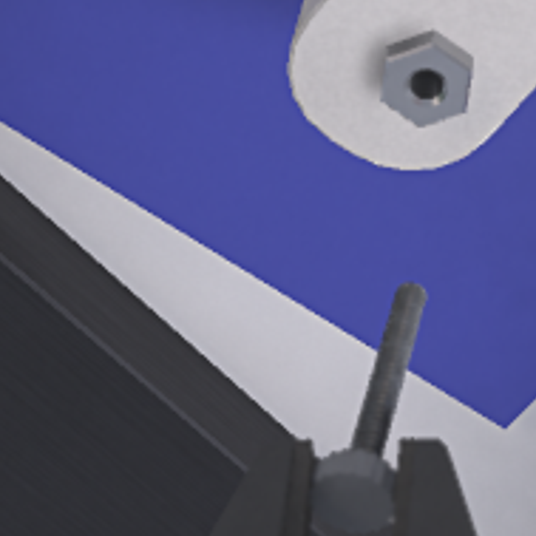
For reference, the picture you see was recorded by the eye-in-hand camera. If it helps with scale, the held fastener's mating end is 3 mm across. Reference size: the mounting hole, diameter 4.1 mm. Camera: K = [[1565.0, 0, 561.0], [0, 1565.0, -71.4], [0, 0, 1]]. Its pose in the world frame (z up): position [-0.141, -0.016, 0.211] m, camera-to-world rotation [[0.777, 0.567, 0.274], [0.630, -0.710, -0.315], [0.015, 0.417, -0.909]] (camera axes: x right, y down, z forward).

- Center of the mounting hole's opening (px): (426, 87)
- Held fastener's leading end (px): (411, 292)
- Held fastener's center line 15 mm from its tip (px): (377, 414)
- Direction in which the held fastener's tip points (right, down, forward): [0.11, -0.49, 0.86]
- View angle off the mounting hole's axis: 31°
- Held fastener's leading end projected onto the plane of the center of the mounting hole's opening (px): (436, 70)
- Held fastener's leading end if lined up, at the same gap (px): (398, 312)
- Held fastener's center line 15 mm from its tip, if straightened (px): (399, 403)

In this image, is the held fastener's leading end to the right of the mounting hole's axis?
Yes

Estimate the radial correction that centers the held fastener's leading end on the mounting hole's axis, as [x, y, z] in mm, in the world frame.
[0.4, -2.6, 0.0]

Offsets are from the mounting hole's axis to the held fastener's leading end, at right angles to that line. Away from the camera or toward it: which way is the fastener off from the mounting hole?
toward

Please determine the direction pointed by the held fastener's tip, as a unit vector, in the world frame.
[0.05, 0.15, -0.99]

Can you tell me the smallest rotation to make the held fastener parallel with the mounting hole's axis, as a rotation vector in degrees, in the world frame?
[-8, 3, 0]

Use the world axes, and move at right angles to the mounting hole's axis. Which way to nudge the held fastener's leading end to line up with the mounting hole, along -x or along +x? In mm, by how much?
0.4 mm +x

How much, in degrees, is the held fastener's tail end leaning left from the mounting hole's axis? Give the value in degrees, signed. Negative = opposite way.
7

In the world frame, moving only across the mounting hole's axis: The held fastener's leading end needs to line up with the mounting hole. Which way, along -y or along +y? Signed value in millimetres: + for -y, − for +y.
2.6

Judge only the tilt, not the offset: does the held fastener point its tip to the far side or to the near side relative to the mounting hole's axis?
Near side

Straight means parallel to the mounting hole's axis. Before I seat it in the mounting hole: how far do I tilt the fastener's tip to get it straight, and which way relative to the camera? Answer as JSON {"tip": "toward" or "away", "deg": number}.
{"tip": "away", "deg": 6}
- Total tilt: 9°
